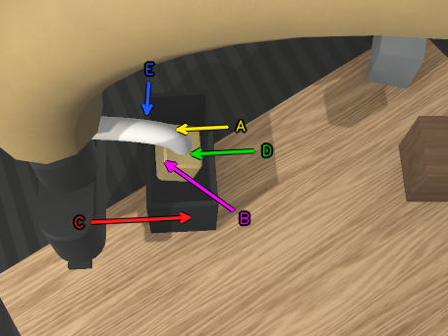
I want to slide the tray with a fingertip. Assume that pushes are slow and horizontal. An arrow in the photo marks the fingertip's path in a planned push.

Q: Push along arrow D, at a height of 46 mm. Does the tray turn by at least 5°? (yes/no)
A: no
